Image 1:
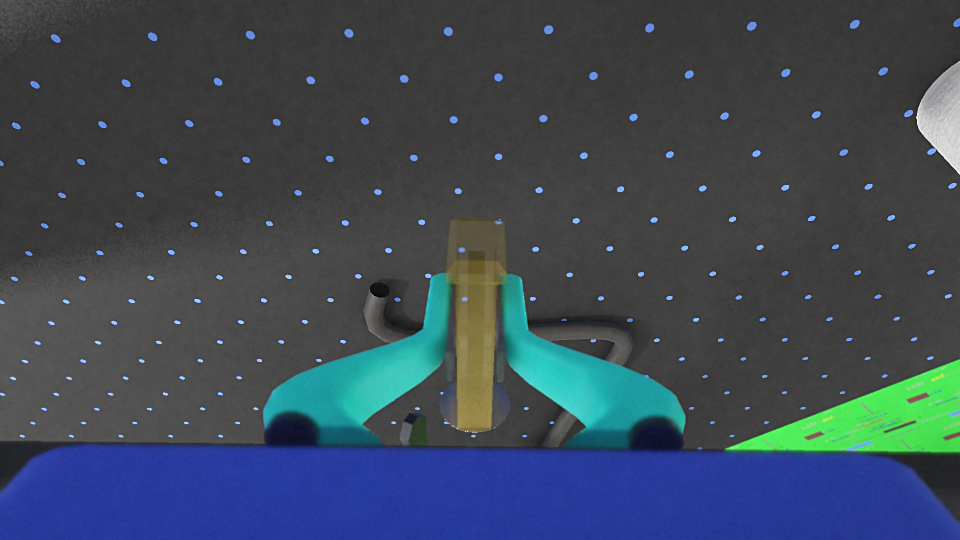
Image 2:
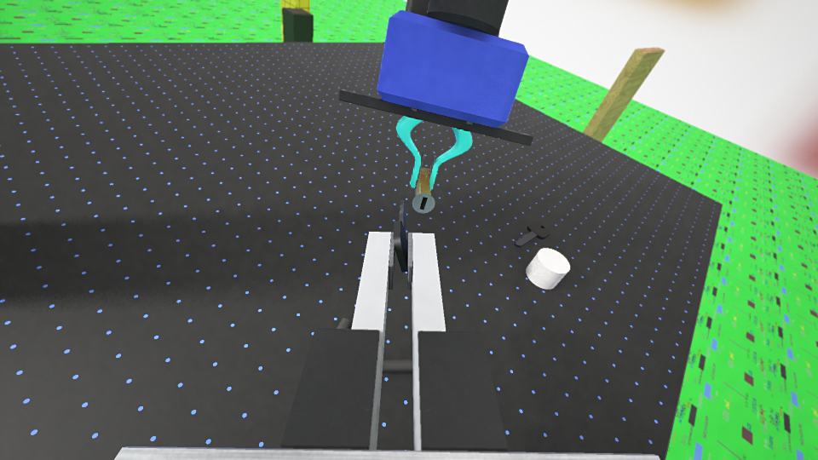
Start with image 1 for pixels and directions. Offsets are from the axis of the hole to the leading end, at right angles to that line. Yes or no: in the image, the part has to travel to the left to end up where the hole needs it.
No
